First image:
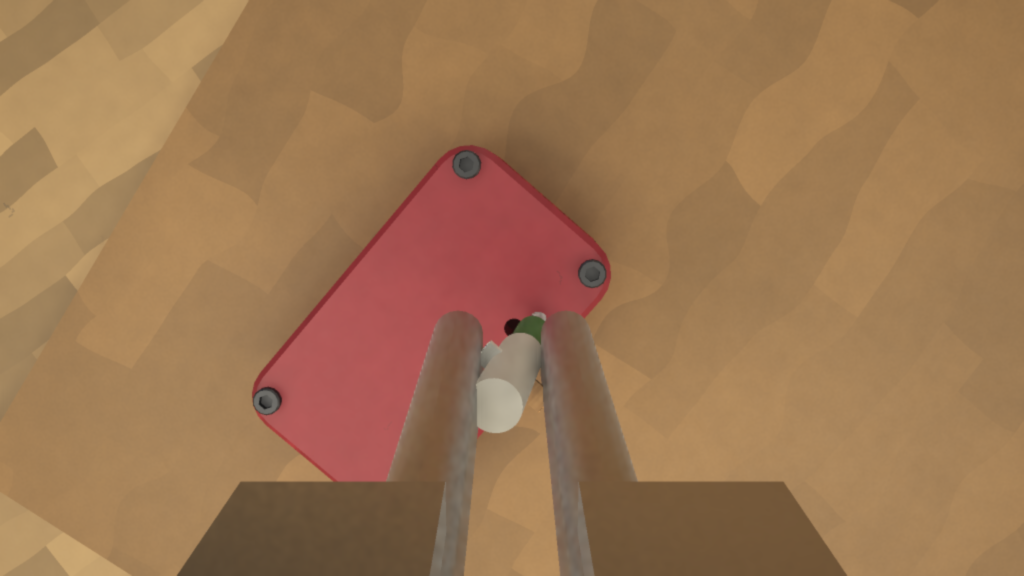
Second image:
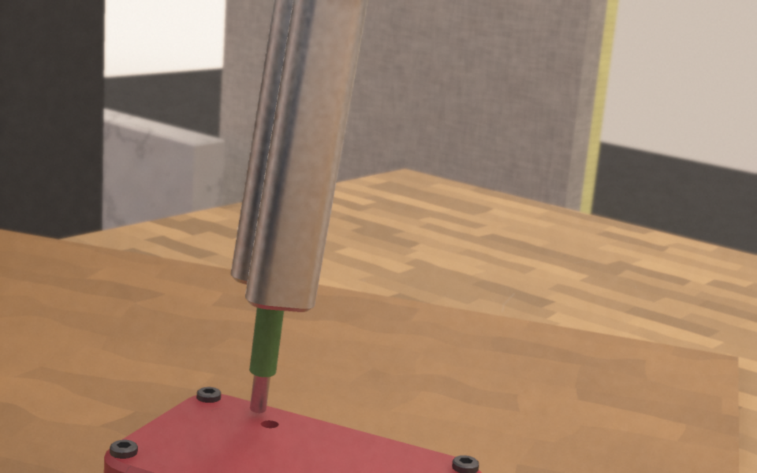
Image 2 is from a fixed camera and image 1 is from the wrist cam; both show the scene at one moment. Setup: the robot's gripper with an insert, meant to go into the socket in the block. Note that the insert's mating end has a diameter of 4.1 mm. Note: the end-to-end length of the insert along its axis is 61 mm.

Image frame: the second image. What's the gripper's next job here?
Swing the insert's back end 4° to the left and 5° away from the viewer, pivoting on its tip. Shift the insert 3.1 mm to the right and 4.7 mm toward the viewer. Then slide it straight in.
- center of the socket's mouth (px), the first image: (514, 328)
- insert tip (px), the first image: (538, 320)
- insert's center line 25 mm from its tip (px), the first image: (524, 347)
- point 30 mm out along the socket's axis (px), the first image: (507, 356)
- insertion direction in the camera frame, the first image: [0.04, -0.12, 0.99]
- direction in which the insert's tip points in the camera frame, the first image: [0.13, -0.16, 0.98]
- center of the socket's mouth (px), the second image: (269, 424)
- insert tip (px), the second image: (258, 409)
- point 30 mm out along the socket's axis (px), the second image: (276, 307)
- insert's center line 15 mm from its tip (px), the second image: (264, 354)
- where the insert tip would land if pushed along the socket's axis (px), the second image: (257, 415)
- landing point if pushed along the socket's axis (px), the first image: (538, 319)
